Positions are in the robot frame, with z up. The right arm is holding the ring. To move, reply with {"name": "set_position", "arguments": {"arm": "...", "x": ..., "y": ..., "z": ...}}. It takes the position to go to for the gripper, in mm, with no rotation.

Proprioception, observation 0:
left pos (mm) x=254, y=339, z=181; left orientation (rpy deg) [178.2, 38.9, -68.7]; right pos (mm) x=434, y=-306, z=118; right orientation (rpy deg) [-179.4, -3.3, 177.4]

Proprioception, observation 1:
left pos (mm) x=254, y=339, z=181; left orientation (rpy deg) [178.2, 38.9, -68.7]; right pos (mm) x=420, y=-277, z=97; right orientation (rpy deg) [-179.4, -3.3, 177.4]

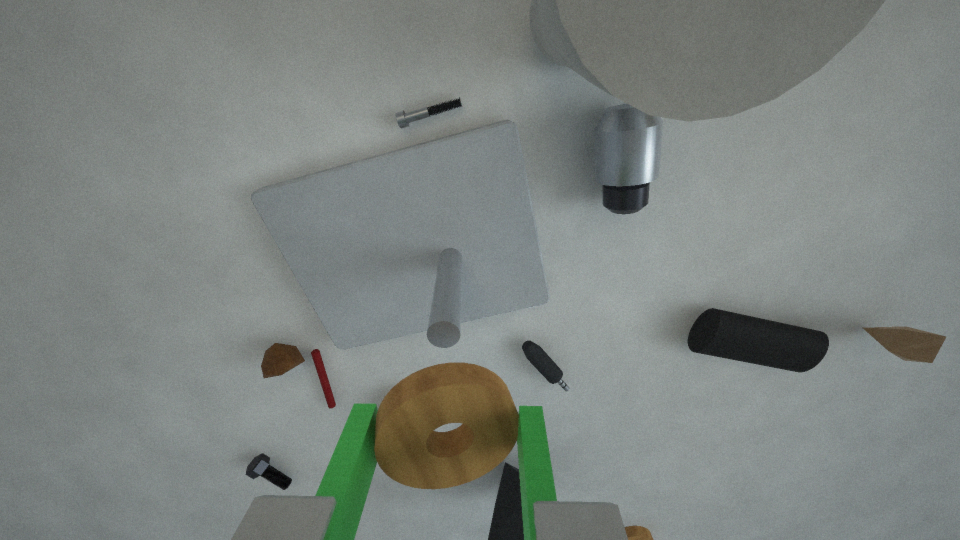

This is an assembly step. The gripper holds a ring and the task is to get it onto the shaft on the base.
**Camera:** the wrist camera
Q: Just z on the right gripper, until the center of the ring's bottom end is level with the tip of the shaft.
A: {"name": "set_position", "arguments": {"arm": "right", "x": 420, "y": -277, "z": 68}}
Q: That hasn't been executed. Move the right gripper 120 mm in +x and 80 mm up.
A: {"name": "set_position", "arguments": {"arm": "right", "x": 540, "y": -277, "z": 177}}
